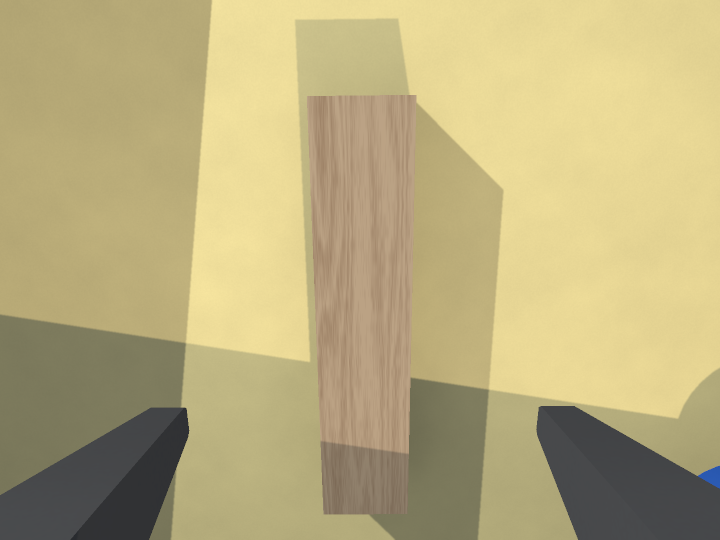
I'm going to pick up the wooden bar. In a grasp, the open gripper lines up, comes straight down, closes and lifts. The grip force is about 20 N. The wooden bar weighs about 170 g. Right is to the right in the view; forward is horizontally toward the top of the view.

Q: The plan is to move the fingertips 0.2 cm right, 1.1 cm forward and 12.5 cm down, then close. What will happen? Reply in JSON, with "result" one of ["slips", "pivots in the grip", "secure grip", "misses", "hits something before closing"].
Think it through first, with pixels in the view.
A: Open fingertips: (286, 220) and (448, 220)
Their height above the table: 3.9 cm
Way in: clear.
Between the pads: nothing. They close 0.8 cm short of it.
Answer: {"result": "misses"}

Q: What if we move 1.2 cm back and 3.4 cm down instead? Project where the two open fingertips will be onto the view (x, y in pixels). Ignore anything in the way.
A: (234, 383) and (490, 382)

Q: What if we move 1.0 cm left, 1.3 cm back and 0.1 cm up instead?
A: (143, 479) and (483, 478)

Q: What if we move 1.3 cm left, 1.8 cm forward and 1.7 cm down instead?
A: (141, 298) and (458, 296)

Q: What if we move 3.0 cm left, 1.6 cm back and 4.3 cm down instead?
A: (135, 378) and (375, 378)

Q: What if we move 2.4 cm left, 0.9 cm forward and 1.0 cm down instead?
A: (81, 352) and (409, 351)

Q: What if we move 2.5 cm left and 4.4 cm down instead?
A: (147, 325) and (394, 324)
